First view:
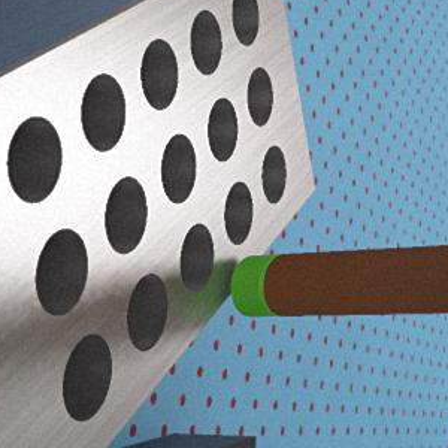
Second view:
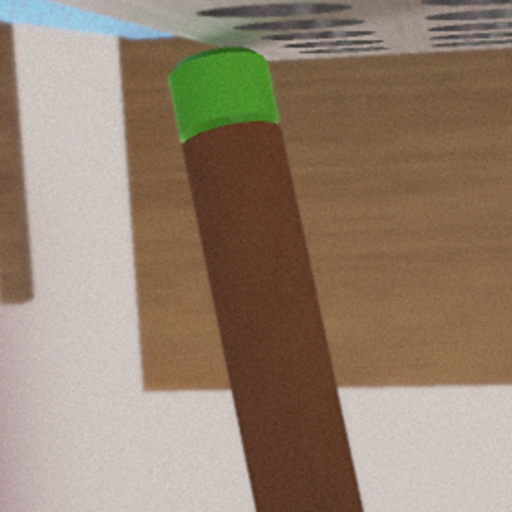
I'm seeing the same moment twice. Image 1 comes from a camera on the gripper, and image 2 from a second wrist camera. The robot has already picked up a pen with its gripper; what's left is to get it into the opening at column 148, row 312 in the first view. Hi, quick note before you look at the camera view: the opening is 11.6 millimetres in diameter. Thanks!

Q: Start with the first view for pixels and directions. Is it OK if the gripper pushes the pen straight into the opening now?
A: Not yet. Swing the pen's rear end 17.8° away from the camera, pivoting on its leading end. Move the pen 4.2 mm down in the image and 30.9 mm toward the camera. Then push it straight in.
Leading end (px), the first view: x=248, y=286
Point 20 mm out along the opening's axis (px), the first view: x=268, y=312
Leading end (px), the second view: x=215, y=61
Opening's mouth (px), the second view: x=299, y=24
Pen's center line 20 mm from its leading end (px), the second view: x=252, y=238
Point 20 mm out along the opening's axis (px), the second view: x=313, y=254
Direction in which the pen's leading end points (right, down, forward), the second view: [-0.22, -0.96, 0.16]
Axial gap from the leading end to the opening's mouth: 1.5 mm
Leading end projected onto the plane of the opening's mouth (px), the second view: x=214, y=47
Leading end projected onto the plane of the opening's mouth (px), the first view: x=240, y=286
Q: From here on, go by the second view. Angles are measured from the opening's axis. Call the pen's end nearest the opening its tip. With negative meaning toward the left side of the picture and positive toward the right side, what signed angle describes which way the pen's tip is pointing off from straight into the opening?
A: -8.2°
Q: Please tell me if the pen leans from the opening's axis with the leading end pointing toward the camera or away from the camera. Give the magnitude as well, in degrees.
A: 15.9° away
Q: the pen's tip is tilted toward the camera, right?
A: no
